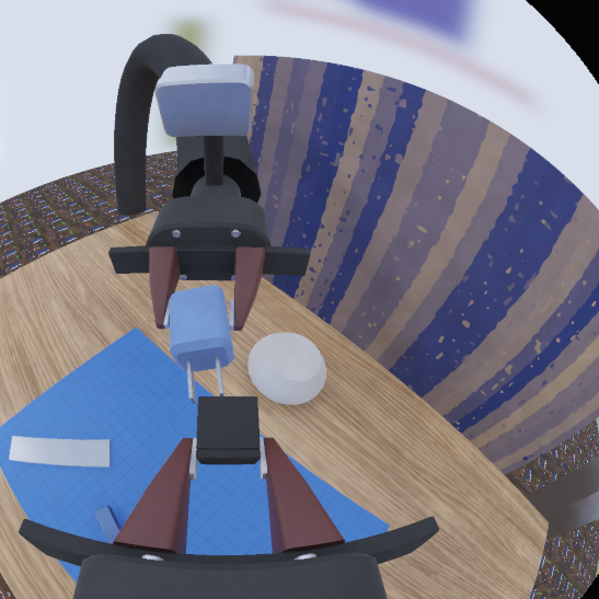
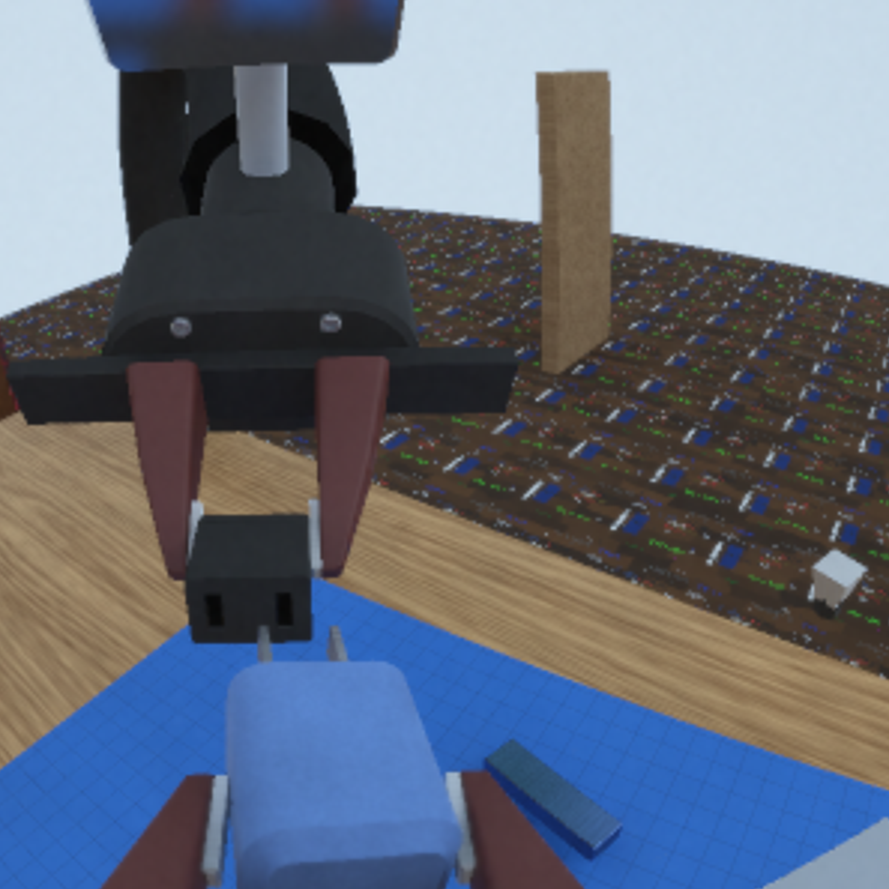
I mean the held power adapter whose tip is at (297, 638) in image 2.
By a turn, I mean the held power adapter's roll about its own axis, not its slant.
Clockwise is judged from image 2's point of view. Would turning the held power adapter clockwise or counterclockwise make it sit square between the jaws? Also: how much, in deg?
6.9° counterclockwise

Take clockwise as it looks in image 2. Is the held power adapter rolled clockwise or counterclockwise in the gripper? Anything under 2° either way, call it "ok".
Clockwise

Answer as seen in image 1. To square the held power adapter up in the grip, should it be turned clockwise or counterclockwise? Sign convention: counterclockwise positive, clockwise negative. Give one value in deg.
-6.9
